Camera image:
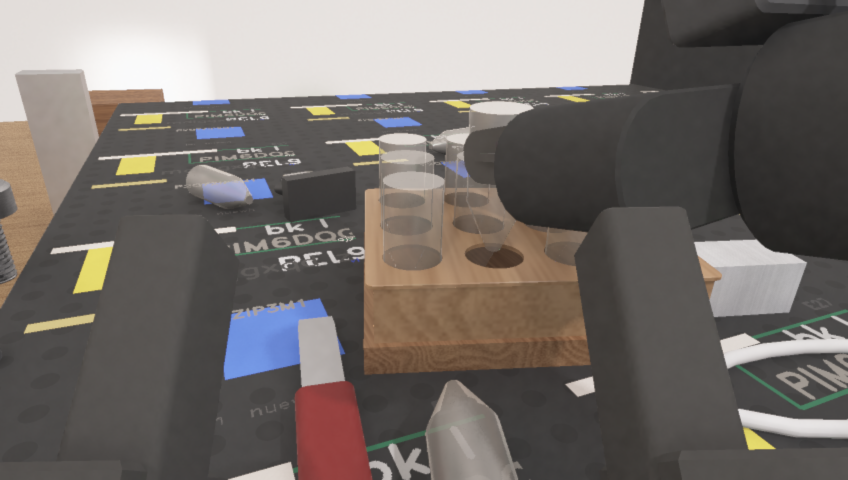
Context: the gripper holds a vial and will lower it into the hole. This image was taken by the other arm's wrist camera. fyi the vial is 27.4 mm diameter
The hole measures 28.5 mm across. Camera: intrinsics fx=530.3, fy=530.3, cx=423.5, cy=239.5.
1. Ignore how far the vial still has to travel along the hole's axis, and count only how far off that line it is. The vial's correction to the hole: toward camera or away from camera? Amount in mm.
Toward camera, 6.0 mm.
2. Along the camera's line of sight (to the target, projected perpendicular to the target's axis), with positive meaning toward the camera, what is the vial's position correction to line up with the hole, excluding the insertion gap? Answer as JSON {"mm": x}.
{"mm": 6.0}
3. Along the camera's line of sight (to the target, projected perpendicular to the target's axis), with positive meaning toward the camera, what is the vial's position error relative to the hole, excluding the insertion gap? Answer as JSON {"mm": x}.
{"mm": -6.0}
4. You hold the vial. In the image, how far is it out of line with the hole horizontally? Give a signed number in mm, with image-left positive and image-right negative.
+0.9 mm
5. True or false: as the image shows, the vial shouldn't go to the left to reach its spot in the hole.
True
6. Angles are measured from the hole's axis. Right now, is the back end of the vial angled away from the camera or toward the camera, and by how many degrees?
Toward the camera, 1.6 degrees
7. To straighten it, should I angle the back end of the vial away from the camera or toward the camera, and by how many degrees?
Away from the camera, 1.6 degrees
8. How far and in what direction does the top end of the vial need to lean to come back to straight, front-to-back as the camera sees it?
1.6° away from the camera
